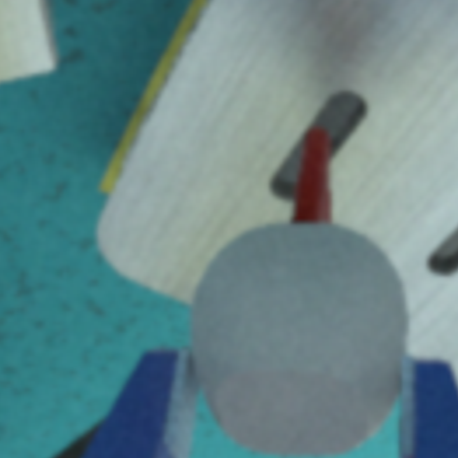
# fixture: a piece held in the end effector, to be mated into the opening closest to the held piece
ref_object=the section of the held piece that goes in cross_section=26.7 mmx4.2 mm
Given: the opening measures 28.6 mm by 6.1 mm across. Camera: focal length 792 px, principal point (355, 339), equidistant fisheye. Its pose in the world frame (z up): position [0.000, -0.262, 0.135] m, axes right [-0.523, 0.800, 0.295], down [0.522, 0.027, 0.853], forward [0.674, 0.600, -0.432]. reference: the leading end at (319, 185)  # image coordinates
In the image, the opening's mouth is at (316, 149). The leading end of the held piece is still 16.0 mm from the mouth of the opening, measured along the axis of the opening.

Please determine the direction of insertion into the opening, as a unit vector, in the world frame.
[0.00, 0.40, -0.92]

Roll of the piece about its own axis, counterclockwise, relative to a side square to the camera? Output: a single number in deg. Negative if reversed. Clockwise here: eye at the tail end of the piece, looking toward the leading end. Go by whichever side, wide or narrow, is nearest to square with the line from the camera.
8

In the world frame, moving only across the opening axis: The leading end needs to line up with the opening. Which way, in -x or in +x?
+x

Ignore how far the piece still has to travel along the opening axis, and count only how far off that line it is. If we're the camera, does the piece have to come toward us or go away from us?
away from us

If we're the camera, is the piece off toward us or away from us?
toward us

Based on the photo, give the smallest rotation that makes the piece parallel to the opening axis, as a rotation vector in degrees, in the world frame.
[0, 0, 0]

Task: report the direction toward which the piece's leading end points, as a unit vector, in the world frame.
[0.00, 0.40, -0.92]

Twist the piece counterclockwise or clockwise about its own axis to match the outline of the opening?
Clockwise

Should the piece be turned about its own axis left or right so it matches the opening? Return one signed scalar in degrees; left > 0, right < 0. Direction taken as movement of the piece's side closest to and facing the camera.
-32

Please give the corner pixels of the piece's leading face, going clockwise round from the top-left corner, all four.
(305, 127), (329, 128), (332, 237), (311, 237)

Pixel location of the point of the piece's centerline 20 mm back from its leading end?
(309, 267)

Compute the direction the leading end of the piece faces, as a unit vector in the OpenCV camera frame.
[0.05, -0.77, 0.63]

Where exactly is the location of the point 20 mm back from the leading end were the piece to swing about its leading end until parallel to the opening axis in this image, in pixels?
(309, 267)

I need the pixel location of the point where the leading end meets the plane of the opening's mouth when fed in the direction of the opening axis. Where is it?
(326, 132)

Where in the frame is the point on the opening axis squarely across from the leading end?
(308, 203)
